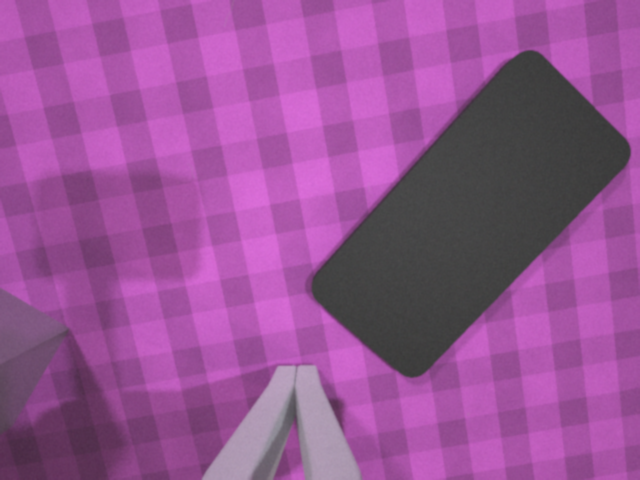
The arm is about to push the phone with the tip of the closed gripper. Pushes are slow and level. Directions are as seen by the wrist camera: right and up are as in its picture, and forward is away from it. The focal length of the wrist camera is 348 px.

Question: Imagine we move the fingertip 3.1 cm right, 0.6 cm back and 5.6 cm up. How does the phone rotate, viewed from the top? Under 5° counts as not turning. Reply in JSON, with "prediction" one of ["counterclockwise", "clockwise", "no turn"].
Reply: {"prediction": "clockwise"}
